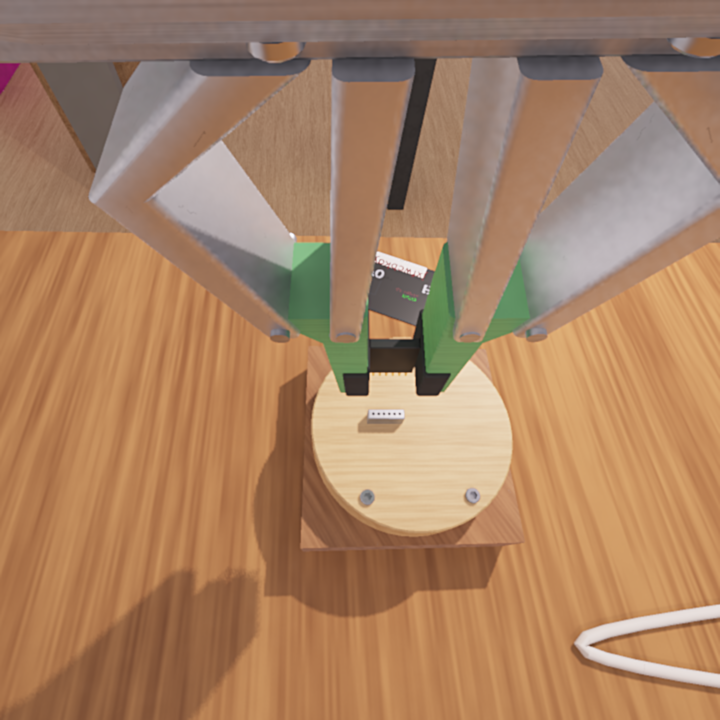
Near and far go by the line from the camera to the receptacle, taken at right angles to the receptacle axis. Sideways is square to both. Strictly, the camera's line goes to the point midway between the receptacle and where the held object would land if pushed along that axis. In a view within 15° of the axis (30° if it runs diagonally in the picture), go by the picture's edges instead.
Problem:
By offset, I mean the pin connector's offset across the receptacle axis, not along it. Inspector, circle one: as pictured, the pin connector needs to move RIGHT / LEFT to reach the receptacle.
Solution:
Right
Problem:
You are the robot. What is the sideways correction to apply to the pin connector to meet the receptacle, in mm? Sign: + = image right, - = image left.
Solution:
+4.7 mm
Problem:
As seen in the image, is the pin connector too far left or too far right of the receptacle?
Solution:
Too far left
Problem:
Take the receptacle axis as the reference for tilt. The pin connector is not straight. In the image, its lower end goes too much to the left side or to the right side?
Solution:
right
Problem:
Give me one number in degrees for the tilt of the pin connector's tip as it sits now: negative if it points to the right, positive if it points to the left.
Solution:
-3°
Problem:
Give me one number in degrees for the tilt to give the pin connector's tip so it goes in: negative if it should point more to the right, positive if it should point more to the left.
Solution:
+3°
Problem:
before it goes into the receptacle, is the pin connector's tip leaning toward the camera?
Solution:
no
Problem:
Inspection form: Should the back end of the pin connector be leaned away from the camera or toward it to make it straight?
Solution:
The back end should be leaned 8° away from the camera.
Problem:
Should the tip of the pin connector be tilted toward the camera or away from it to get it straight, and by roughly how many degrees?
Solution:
Toward the camera, 8°
